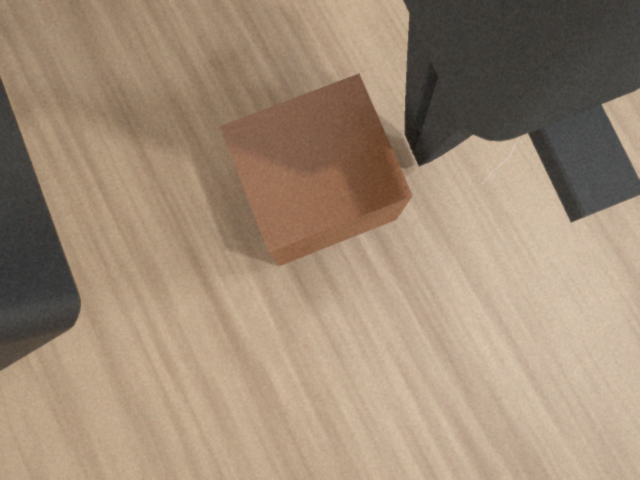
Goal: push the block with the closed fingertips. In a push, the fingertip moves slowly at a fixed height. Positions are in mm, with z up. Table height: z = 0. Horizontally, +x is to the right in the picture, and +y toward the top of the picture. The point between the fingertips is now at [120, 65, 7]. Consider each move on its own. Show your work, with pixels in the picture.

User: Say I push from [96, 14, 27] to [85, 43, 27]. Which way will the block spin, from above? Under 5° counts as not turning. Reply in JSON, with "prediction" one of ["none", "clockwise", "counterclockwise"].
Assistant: Center of mass: [316, 177]
Path: [359, 278] to [323, 190]
The line of the push goes through the center of mass.
That leaves almost no lever to turn it.
Answer: {"prediction": "none"}

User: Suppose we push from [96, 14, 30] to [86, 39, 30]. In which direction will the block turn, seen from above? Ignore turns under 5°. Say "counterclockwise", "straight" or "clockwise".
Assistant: Center of mass: [316, 177]
Path: [360, 278] to [328, 201]
The line of the push goes through the center of mass.
That leaves almost no lever to turn it.
Answer: straight

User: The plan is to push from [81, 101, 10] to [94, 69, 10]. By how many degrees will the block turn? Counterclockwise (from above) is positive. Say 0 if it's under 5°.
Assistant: Center of mass: [316, 177]
Path: [315, 54] to [349, 135]
Looking along the push, its line passes 18 mm left of the center of mass.
Pushing on the left turns it clockwise.
Answer: -24
